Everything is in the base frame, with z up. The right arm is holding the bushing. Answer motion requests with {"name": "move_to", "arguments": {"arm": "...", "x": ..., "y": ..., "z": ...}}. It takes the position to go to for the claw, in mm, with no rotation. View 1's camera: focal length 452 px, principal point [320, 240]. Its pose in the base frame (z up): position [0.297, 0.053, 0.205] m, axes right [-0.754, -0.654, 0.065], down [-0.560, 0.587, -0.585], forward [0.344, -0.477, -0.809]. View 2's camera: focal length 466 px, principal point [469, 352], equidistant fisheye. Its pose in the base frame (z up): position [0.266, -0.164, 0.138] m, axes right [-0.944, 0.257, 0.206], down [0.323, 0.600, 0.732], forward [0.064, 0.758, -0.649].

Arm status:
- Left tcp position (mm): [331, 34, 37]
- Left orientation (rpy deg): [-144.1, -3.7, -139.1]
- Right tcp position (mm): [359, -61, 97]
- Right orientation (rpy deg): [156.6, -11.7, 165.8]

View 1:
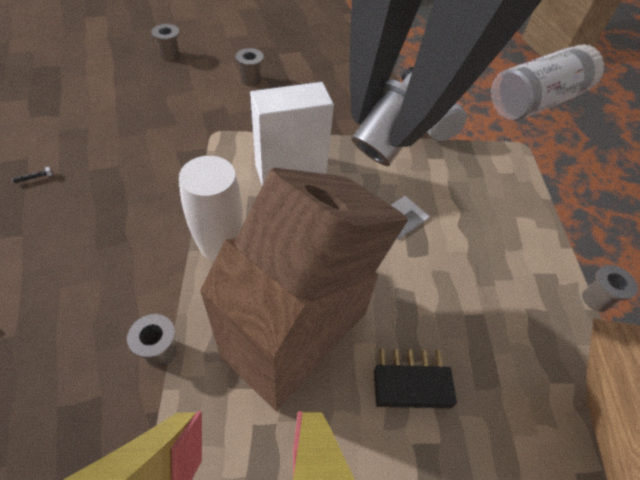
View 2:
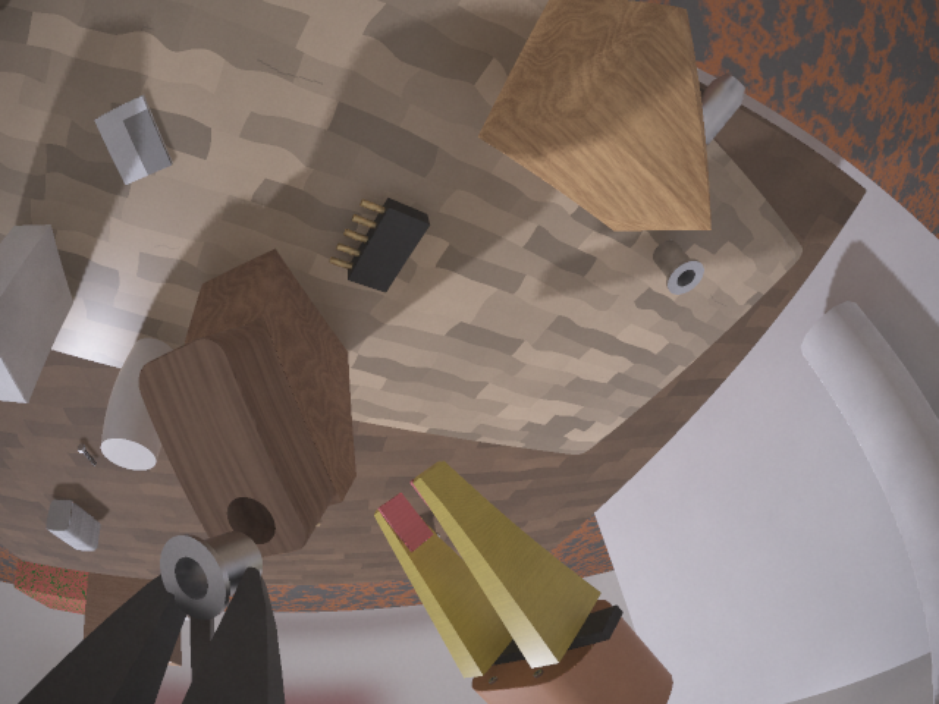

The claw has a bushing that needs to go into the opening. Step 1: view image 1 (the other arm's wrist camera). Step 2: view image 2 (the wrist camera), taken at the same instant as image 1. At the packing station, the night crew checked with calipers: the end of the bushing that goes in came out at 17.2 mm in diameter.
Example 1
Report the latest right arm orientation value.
[156.6, -11.7, 165.8]
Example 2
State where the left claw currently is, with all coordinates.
[331, 34, 37]
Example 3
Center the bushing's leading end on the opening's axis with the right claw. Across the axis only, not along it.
{"name": "move_to", "arguments": {"arm": "right", "x": 366, "y": -62, "z": 96}}
